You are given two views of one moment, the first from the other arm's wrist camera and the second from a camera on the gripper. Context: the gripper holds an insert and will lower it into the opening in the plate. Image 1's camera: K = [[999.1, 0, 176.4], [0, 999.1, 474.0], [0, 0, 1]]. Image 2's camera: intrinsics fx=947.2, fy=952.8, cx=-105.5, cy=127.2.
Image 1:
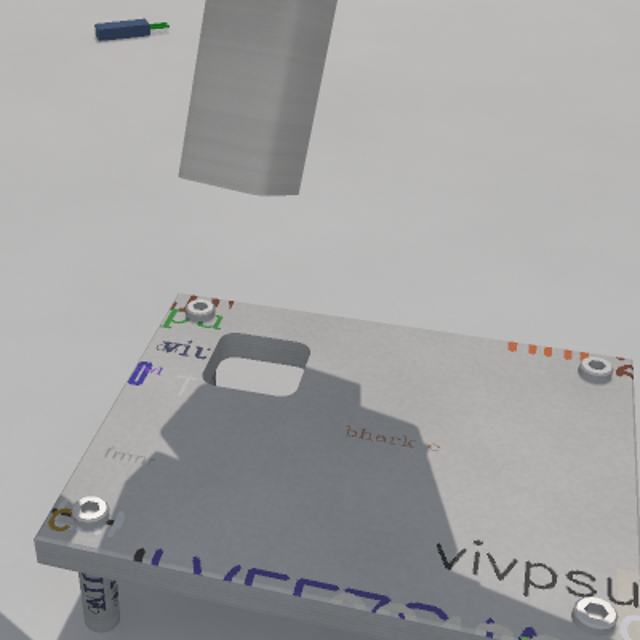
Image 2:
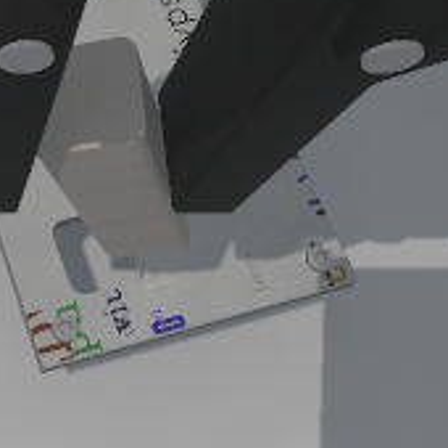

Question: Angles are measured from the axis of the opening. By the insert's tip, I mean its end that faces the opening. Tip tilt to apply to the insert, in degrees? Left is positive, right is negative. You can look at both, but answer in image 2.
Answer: +22°

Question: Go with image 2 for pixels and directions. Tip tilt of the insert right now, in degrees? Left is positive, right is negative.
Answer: -22°

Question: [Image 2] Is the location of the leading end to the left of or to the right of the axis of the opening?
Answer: right

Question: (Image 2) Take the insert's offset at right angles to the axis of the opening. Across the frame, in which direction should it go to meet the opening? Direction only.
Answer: left

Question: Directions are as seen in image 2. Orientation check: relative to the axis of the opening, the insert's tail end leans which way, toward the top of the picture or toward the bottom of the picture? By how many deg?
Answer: down, 1°

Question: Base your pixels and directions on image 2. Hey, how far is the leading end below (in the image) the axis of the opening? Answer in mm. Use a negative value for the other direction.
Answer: 3.1

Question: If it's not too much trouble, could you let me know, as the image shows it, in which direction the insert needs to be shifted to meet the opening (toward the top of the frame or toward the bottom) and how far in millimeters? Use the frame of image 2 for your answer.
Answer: Toward the top of the frame, 3.1 mm

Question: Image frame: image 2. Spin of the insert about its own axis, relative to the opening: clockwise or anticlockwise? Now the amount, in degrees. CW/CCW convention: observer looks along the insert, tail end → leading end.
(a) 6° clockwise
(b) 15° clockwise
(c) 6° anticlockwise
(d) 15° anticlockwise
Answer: b

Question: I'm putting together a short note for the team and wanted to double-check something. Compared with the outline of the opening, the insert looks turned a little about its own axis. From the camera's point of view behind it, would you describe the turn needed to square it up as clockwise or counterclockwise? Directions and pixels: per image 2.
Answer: Counterclockwise
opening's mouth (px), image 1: (257, 363)
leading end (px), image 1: (239, 185)
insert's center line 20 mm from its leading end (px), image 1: (268, 21)
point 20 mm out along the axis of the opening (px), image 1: (261, 242)
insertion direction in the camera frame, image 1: [0.02, 0.75, 0.66]
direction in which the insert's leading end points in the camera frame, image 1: [-0.16, 0.91, 0.37]
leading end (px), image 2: (142, 213)
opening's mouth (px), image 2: (98, 250)
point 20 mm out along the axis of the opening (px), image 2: (122, 212)
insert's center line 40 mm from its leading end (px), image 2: (92, 113)
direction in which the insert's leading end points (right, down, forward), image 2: [0.37, 0.37, 0.85]
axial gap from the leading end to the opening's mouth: 28.0 mm
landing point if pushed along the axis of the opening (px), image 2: (105, 266)
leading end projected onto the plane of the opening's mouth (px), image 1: (235, 360)

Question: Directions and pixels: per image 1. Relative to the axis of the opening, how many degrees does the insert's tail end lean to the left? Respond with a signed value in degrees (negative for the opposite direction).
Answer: -9

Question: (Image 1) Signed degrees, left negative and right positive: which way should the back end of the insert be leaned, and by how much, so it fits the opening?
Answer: -9°
